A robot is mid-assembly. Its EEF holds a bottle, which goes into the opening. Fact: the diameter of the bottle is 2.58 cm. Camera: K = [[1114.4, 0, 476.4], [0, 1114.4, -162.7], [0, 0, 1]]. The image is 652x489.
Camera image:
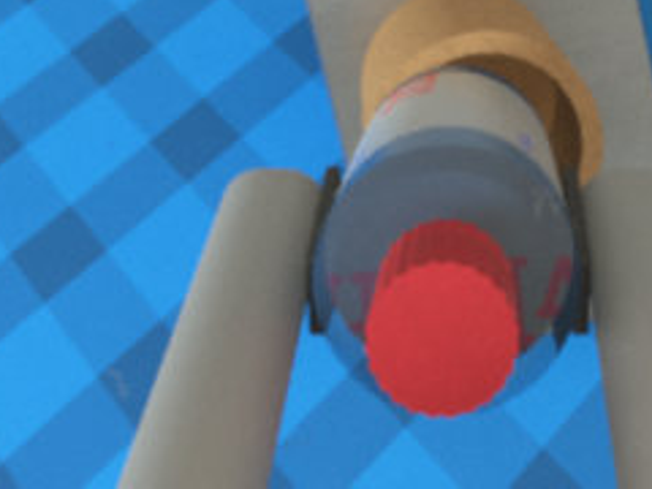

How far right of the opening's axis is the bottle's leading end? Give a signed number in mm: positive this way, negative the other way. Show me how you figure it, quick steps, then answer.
Leading end at (456, 155), opening at (485, 150)
Gap along the axis ≈ 1.8 mm
Pushed straight in, it lands at (454, 150)
Its miss has a component of 29.7 px left
Scale that way ≈ 7.09 px/mm
Offset = 29.7 / 7.09 = 4.2 mm
=> -4.2
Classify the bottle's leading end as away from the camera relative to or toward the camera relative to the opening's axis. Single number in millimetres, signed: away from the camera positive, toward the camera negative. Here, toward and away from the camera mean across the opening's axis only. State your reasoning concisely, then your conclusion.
Leading end at (456, 155), opening at (485, 150)
Gap along the axis ≈ 1.8 mm
Pushed straight in, it lands at (454, 150)
Its miss has a component of 9.3 px toward the camera
Scale that way ≈ 6.85 px/mm
Offset = 9.3 / 6.85 = 1.4 mm
=> -1.4
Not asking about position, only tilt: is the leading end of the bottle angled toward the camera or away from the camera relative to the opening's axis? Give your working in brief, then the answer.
Leading end at (456, 155)
50 mm back along its center line: (446, 284)
If it were straight, that would be at (507, 337)
The difference has a component of 67.4 px toward the camera
At about 10.05 px/mm, that's 67.4 / 10.05 = 6.7 mm
Its tail end leans asin(6.7 / 50) = 8° that way, so its leading end points away from the camera
=> Away
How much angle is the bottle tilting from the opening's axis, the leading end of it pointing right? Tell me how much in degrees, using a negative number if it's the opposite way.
+5
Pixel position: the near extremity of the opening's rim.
(456, 58)
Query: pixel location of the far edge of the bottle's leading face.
(479, 230)
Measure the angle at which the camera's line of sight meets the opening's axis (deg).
21°
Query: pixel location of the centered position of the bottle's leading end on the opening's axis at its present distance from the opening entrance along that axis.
(487, 154)
